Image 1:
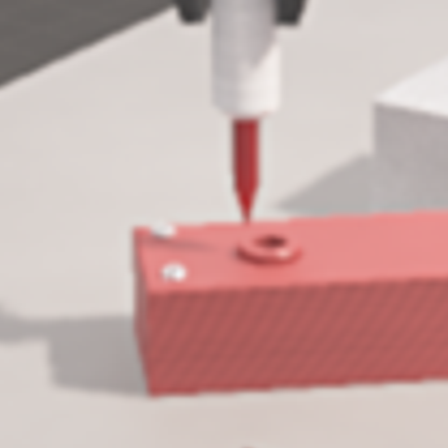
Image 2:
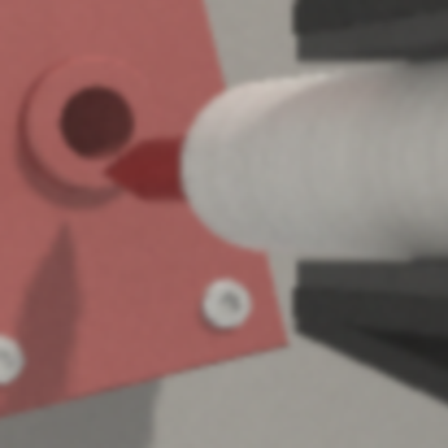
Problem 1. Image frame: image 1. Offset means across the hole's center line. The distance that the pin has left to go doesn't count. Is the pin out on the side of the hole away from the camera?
Yes

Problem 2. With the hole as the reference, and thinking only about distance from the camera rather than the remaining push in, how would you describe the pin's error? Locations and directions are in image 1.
Further from the camera than the target

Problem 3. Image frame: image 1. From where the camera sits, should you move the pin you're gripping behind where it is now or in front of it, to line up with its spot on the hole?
In front

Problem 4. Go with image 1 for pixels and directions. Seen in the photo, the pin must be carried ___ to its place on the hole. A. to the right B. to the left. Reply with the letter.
A

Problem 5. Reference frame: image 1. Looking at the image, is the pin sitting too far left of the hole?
Yes

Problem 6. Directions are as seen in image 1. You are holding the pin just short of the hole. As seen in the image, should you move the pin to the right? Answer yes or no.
Yes
